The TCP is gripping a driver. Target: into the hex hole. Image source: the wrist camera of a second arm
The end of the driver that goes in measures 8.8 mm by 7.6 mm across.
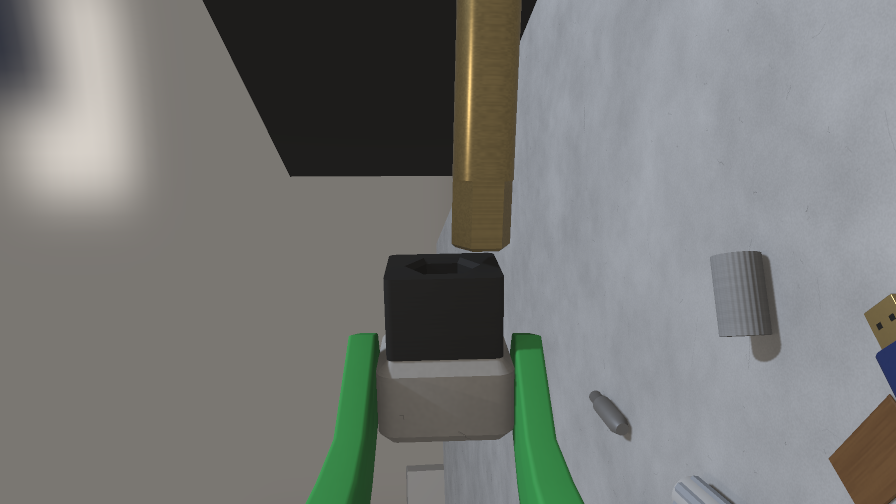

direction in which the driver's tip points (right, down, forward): [-0.02, 0.98, 0.20]
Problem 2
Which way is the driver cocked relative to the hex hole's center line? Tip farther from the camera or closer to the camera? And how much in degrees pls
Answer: closer, 0.7 degrees
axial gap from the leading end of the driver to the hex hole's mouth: 0.24 cm
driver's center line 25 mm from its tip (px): (486, 70)
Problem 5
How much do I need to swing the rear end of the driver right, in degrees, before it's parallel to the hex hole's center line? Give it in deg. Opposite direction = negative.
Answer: -2.2
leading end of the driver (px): (480, 246)
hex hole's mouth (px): (442, 265)
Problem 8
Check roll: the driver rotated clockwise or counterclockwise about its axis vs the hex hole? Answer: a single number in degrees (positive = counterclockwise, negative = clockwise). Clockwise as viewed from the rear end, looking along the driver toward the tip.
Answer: 7.1
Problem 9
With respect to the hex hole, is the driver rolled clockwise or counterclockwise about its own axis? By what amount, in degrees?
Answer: counterclockwise, 7.1 degrees
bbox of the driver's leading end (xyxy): [456, 242, 505, 251]
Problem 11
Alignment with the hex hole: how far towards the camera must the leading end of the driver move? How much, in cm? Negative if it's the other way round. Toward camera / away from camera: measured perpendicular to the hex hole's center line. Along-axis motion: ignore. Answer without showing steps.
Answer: 0.15
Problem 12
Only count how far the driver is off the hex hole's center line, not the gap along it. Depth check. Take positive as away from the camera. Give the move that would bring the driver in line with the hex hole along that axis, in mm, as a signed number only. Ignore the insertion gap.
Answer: -1.5
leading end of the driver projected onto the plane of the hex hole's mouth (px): (480, 262)
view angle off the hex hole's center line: 75.8 degrees
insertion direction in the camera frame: [0.02, 0.98, 0.21]
